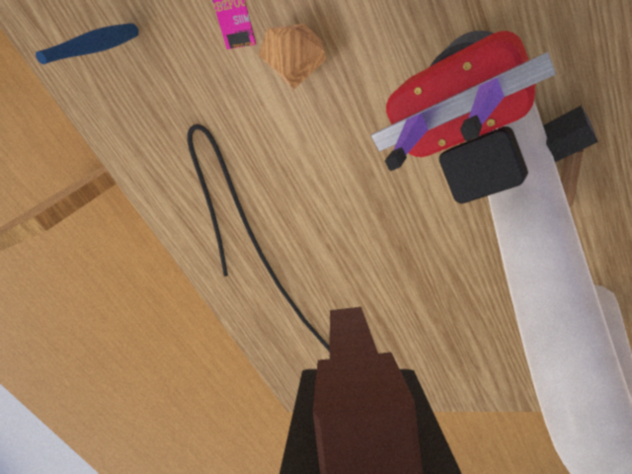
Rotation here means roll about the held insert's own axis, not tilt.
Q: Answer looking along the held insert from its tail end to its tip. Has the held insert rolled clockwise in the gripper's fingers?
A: No
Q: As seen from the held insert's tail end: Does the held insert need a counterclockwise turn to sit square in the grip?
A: No
